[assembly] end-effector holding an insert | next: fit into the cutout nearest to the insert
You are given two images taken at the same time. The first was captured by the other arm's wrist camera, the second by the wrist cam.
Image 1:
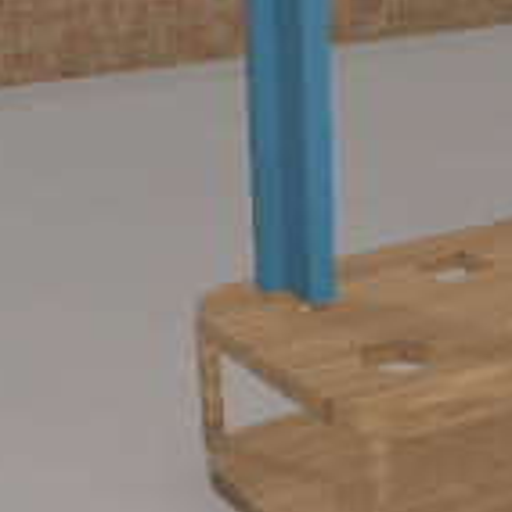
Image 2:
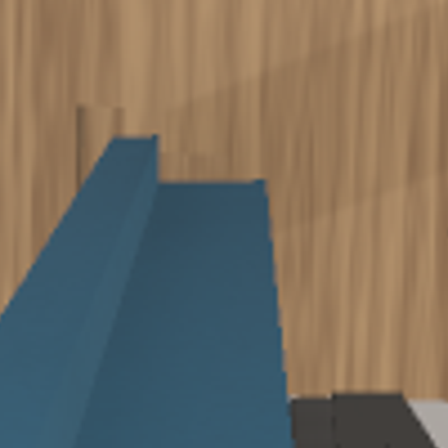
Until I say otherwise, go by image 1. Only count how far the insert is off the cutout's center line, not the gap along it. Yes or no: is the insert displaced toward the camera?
Yes
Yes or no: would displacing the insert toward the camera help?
No
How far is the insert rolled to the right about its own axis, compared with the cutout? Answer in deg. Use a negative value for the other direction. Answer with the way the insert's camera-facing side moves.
2
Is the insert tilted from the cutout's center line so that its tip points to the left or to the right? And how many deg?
1 degree left
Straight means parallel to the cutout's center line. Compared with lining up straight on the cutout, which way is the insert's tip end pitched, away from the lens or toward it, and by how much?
Away from the lens, 2°
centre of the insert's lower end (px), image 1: (304, 290)
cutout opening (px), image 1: (303, 300)
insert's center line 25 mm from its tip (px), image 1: (300, 182)
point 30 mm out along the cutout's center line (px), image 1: (296, 171)
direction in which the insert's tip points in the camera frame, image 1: [0.00, 0.95, 0.32]
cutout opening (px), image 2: (150, 182)
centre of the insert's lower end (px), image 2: (190, 210)
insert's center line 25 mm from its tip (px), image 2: (180, 265)
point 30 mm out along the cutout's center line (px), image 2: (112, 241)
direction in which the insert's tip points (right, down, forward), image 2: [-0.02, -0.14, 0.99]
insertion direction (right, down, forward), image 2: [0.03, -0.13, 0.99]
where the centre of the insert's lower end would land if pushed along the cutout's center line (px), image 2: (193, 202)
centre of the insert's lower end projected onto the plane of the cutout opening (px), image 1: (305, 308)
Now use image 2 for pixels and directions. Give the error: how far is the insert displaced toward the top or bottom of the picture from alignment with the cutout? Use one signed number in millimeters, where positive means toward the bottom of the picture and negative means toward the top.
+2.2 mm
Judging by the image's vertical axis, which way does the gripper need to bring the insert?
Up
